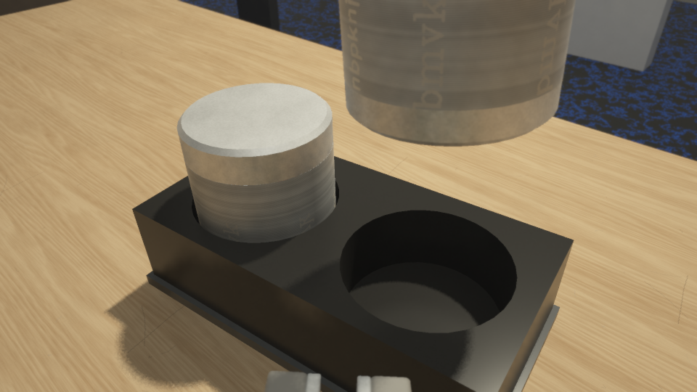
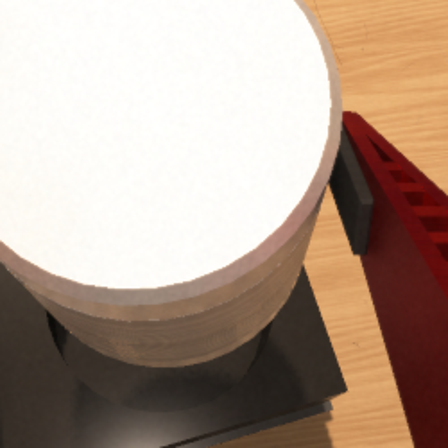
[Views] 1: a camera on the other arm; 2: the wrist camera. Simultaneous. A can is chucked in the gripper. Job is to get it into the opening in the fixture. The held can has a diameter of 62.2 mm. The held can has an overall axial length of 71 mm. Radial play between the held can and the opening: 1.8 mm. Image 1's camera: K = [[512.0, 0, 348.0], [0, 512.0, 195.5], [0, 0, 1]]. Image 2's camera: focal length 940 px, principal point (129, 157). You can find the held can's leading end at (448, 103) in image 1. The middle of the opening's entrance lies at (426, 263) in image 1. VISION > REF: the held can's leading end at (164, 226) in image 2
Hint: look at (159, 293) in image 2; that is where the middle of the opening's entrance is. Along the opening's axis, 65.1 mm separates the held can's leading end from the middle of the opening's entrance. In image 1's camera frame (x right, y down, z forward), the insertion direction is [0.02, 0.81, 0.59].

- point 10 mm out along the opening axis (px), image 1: (428, 243)
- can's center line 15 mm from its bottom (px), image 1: (450, 54)
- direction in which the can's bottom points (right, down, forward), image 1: [0.06, 0.85, 0.53]
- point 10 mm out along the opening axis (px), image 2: (160, 286)
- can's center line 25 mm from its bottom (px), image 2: (156, 192)
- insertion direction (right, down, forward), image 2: [0.02, 0.33, 0.94]
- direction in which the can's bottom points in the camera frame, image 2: [0.10, 0.34, 0.94]
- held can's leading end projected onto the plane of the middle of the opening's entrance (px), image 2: (160, 285)
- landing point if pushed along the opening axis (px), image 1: (431, 260)
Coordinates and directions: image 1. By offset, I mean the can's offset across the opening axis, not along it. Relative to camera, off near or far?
Far
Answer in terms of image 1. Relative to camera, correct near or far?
Near
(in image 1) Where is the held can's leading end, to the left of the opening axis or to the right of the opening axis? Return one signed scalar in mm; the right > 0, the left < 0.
+2
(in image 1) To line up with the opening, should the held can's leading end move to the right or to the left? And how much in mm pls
2 mm left
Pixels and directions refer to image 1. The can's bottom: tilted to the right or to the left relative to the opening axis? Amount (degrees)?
3 deg right
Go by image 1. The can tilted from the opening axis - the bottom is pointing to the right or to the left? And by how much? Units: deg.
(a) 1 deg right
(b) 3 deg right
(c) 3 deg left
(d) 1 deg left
b
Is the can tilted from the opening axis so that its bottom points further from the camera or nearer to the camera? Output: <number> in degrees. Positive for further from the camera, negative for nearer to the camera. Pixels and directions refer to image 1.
-3
